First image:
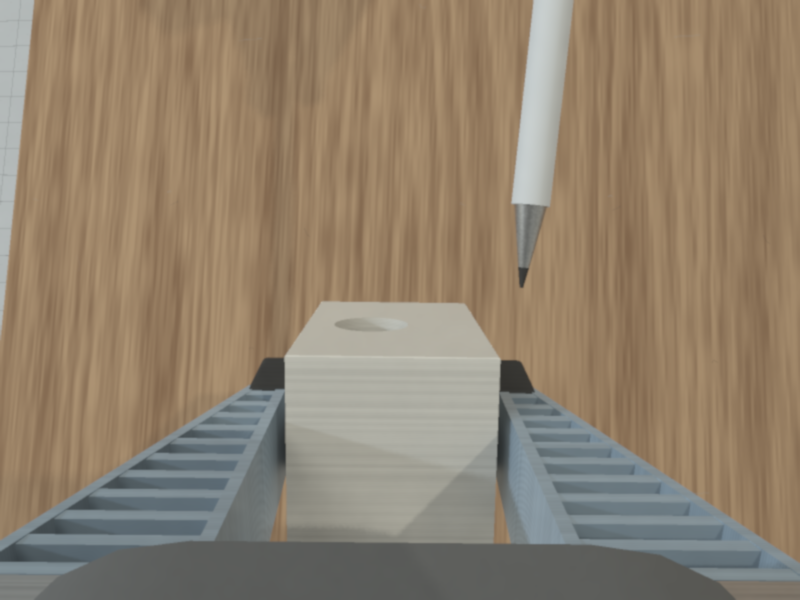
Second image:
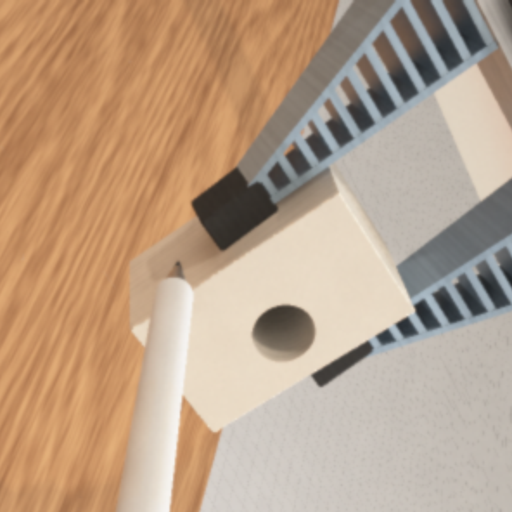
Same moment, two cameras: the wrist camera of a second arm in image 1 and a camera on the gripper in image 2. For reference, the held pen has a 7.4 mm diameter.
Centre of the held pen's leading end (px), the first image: (521, 287)
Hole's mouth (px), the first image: (371, 324)
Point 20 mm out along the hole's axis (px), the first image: (372, 216)
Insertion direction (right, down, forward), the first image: [-0.01, 0.99, 0.15]
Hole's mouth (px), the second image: (283, 333)
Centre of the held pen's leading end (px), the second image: (178, 262)
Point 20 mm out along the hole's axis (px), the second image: (294, 379)
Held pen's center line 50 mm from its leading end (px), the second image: (161, 378)
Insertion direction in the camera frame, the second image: [0.00, -0.59, 0.81]
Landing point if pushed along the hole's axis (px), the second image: (177, 250)
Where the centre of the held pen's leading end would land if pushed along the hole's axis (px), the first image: (520, 318)
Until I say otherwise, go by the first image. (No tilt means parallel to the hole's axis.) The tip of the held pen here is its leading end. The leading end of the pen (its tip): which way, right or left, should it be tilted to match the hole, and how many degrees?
Right, 4°
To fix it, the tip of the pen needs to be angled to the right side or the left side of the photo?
It needs to be angled to the right side.
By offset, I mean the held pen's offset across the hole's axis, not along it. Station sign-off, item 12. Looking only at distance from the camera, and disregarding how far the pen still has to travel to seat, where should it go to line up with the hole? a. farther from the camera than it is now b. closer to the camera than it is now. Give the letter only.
b
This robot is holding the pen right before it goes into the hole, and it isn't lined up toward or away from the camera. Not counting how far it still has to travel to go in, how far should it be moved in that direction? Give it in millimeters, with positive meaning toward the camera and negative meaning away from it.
+10 mm
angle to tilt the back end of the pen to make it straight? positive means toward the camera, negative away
+3°
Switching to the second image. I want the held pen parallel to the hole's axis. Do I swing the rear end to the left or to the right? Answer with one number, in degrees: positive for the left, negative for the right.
-5
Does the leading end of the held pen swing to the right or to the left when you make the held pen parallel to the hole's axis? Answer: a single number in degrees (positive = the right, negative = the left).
-5
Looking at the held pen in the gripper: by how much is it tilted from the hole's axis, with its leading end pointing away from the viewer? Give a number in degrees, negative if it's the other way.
3
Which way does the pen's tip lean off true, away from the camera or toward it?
Away
